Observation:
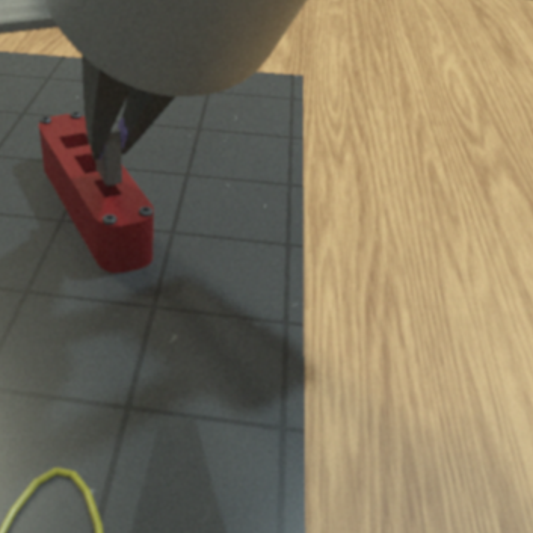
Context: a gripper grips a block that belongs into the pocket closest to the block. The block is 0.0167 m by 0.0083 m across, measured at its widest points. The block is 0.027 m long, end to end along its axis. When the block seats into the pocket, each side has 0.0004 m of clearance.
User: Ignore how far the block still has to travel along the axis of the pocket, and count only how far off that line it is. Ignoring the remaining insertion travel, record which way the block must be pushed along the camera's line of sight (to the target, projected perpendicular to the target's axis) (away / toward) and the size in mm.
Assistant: Toward, 4.4 mm

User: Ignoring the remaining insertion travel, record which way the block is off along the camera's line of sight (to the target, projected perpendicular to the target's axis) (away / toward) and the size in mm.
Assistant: Away, 4.4 mm

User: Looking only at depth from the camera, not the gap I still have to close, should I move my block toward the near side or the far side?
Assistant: Toward the near side.
